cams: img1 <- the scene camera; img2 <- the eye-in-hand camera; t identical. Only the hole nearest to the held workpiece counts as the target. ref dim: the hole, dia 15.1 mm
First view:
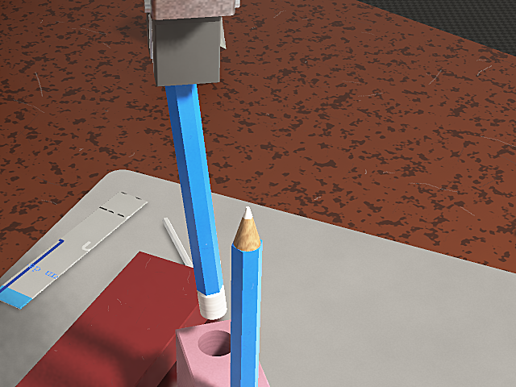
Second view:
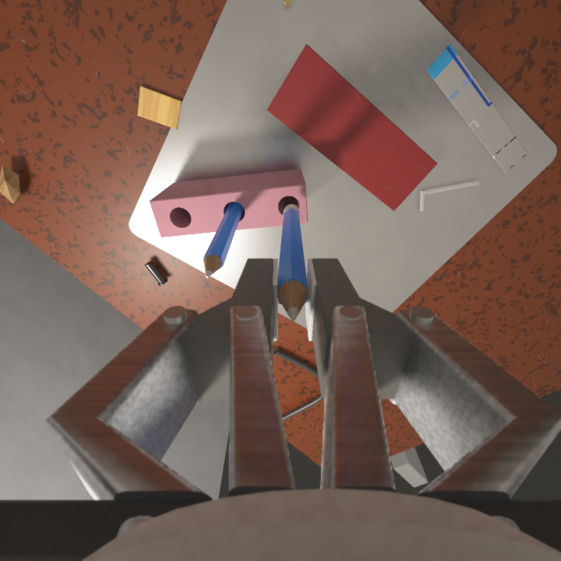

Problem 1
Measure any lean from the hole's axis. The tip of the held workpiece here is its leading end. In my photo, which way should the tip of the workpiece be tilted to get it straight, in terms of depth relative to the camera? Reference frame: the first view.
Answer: Toward the camera
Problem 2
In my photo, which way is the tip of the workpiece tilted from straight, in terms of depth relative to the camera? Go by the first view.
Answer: Away from the camera
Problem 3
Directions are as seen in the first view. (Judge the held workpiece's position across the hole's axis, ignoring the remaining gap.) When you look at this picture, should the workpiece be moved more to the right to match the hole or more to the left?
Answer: right
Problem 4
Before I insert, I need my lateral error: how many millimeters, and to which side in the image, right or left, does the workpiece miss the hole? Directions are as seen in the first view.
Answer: 1.2 mm, left
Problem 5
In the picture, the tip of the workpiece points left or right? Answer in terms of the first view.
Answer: right
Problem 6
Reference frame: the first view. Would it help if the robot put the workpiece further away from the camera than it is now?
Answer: No
